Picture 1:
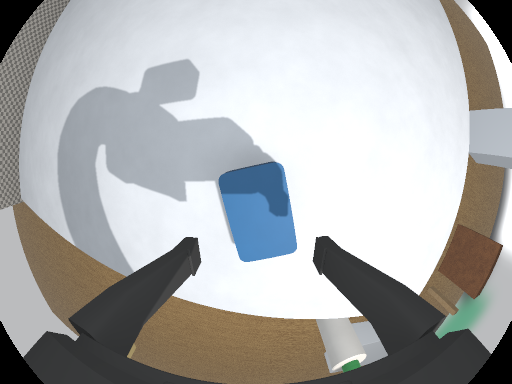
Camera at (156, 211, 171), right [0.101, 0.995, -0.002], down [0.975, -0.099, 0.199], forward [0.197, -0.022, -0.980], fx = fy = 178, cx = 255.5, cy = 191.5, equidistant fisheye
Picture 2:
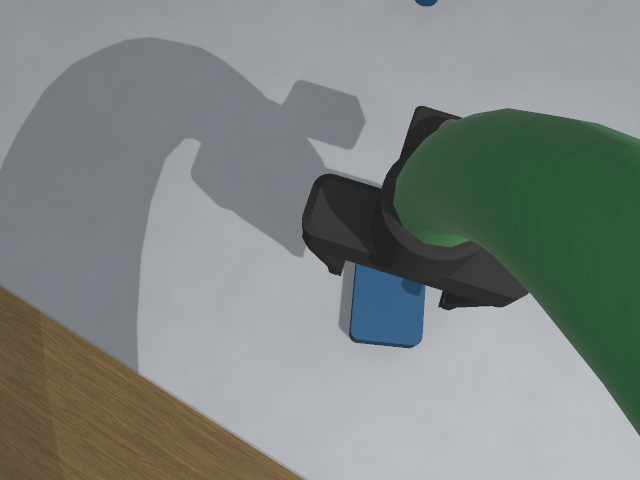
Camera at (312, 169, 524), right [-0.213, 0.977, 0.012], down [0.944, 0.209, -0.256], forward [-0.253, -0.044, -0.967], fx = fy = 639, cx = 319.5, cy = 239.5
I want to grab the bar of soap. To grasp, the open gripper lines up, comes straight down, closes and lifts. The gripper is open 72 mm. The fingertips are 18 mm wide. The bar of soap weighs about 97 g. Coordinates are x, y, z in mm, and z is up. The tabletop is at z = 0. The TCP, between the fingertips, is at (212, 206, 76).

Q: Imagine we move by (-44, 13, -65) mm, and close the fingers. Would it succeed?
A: No

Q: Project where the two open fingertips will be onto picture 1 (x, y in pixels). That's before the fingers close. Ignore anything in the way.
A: (226, 169) and (304, 169)

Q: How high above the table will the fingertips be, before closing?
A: 11 mm

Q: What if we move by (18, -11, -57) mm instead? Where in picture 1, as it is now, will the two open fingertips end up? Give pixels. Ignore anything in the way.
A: (209, 237) and (284, 237)

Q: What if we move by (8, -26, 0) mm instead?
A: (168, 260) and (274, 265)
